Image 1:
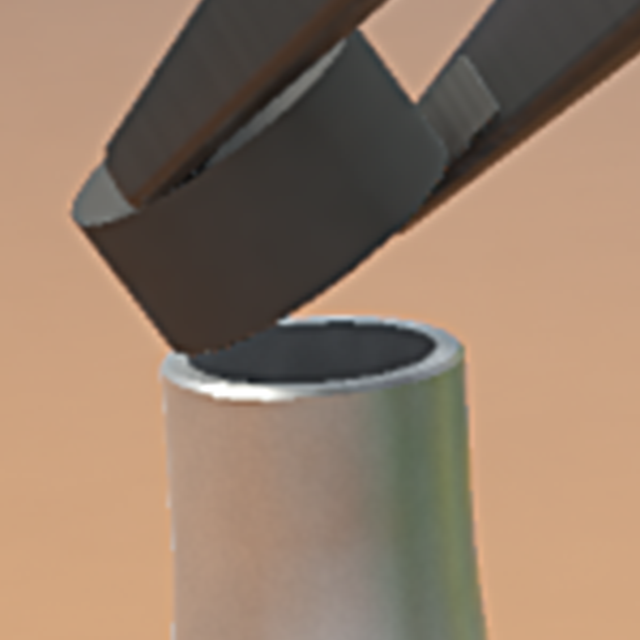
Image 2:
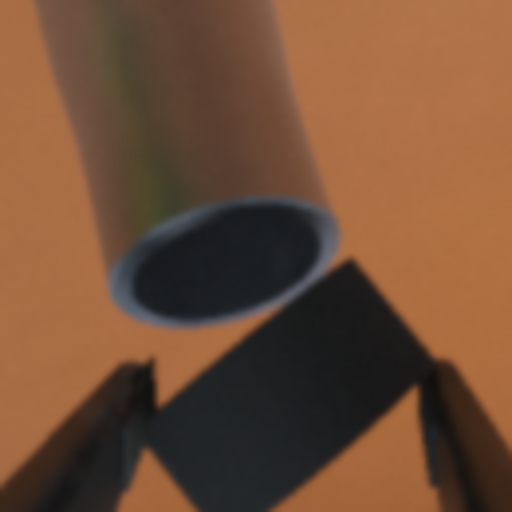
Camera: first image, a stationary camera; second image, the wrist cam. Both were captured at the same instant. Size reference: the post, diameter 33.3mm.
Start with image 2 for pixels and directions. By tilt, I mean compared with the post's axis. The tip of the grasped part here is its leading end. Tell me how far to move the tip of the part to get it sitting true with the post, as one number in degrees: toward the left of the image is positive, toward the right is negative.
-23°

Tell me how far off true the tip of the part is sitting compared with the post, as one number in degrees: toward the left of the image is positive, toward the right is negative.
23°

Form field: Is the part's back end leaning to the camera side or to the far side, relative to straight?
The back end leans 23° to the far side.

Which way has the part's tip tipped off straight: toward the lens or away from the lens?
Toward the lens, by 23°.
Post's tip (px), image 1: x=312, y=351
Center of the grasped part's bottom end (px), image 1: x=308, y=248
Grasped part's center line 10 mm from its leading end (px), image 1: x=254, y=175
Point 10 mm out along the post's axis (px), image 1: x=307, y=262
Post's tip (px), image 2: x=228, y=269
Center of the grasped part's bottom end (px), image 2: x=246, y=342
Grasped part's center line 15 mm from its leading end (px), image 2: x=315, y=429
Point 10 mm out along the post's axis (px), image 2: x=245, y=331
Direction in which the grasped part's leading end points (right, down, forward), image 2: [-0.63, -0.77, 0.08]
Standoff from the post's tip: 11.5 mm
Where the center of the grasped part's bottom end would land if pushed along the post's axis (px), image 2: x=226, y=270
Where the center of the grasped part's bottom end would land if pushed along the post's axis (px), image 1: x=314, y=351

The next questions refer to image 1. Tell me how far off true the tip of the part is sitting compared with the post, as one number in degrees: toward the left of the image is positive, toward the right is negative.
-32°

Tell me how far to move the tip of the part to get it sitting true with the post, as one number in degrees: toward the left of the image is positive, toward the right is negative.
32°
